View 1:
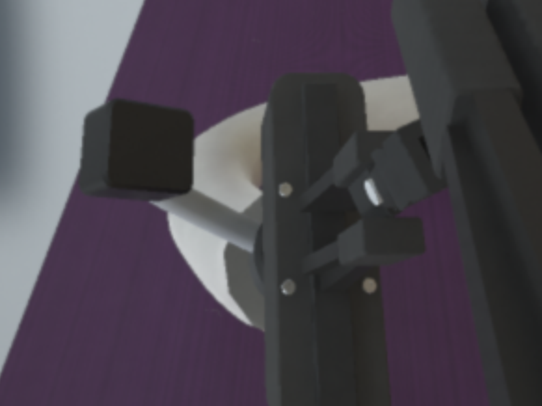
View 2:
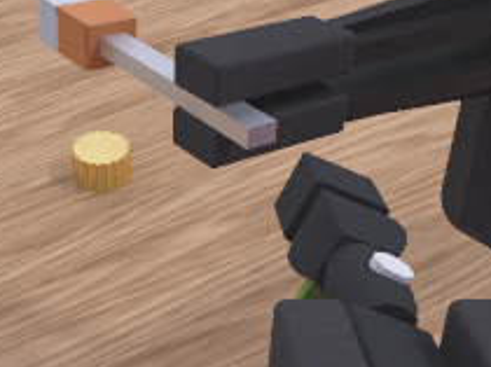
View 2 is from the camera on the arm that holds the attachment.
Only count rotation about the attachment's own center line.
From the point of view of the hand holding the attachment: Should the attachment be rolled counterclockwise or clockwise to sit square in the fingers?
Counterclockwise
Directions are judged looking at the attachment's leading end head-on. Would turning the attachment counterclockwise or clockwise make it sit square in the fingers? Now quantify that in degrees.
23° clockwise
